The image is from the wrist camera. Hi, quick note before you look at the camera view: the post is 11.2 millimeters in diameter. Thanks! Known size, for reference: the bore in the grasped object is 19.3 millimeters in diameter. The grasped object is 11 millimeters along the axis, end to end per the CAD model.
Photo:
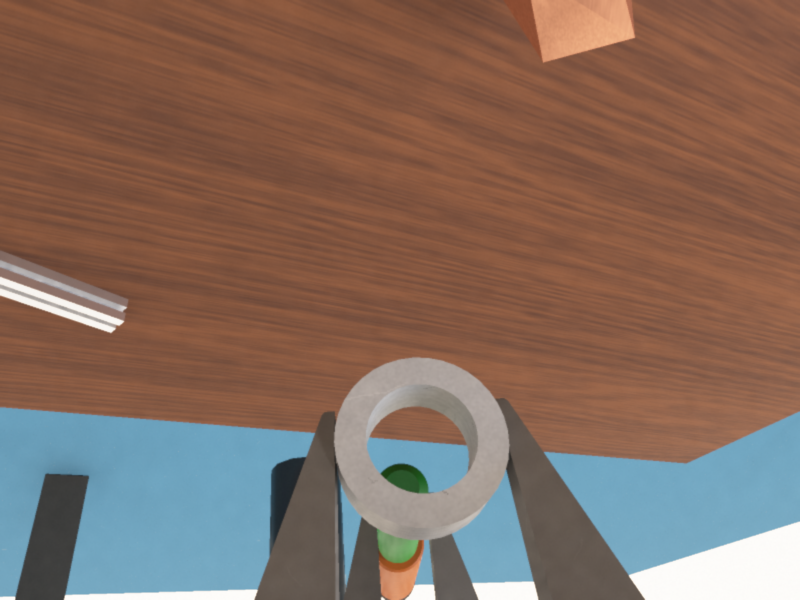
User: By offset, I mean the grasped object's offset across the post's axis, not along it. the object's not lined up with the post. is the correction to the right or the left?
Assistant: to the left
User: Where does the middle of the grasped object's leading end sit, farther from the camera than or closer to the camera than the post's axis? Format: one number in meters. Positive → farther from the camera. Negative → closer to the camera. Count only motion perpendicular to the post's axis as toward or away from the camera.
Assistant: 0.003
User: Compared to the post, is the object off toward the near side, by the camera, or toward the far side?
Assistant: Toward the far side, 3 mm.
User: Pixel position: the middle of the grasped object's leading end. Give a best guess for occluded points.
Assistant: (417, 455)
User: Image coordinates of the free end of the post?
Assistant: (401, 487)
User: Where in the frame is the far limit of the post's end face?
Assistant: (403, 470)
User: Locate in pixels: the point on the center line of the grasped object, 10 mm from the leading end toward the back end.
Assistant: (421, 437)
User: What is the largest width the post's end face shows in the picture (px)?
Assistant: 36 px
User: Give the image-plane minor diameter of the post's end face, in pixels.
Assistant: 35 px
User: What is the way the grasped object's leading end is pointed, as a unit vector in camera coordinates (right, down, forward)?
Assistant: [-0.05, 0.53, 0.85]
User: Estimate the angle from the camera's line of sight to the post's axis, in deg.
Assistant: 15.1 degrees
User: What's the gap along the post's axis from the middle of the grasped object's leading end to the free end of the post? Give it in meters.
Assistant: 0.013 m
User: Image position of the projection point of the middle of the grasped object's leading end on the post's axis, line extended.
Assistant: (403, 468)
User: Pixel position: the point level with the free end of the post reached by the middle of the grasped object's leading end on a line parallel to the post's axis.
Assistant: (414, 475)
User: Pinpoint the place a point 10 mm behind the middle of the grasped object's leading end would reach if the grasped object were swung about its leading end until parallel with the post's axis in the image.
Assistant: (419, 436)
